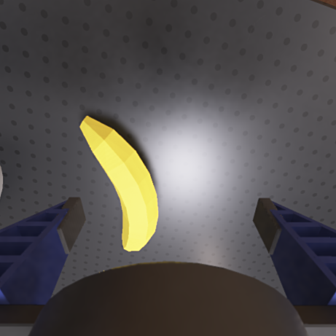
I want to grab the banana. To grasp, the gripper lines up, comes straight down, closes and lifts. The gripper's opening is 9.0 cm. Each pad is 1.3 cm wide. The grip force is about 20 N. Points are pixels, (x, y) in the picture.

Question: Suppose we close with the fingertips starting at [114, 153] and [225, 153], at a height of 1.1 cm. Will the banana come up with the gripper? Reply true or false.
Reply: false
